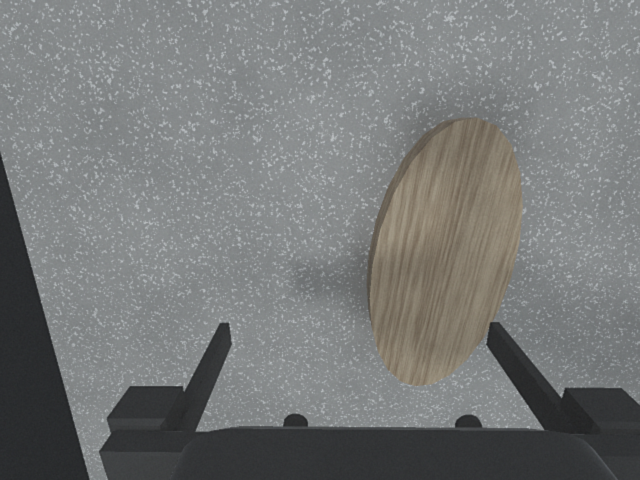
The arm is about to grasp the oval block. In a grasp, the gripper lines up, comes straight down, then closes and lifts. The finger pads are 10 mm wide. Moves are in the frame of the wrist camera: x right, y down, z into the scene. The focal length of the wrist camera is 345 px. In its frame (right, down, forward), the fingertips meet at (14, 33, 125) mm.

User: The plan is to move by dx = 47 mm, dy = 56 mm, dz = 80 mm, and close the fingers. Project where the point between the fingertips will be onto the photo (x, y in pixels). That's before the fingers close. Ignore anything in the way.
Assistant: (423, 391)

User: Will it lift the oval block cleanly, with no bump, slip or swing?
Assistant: No.
